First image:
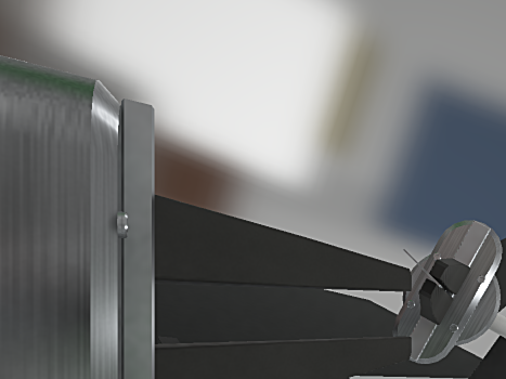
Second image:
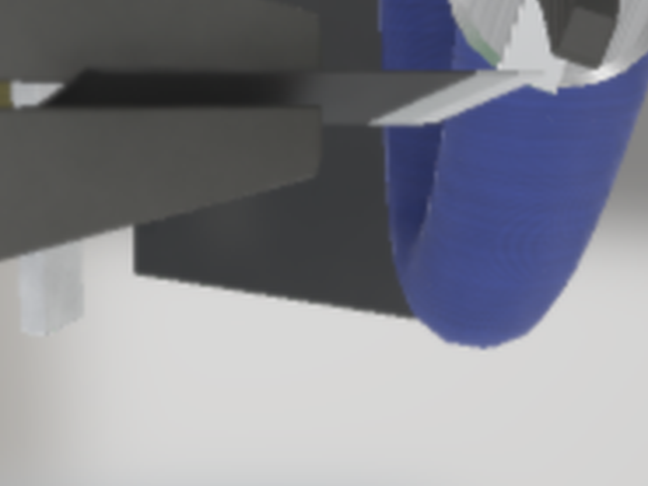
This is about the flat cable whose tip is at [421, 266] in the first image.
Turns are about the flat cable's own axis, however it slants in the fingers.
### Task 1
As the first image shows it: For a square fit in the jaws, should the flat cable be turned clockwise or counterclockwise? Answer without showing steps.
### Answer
Counterclockwise

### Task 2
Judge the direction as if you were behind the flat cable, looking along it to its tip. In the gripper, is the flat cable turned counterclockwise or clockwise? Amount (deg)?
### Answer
Counterclockwise, 16.9°

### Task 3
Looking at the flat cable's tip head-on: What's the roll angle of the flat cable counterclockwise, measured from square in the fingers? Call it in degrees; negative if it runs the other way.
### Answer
-16.9
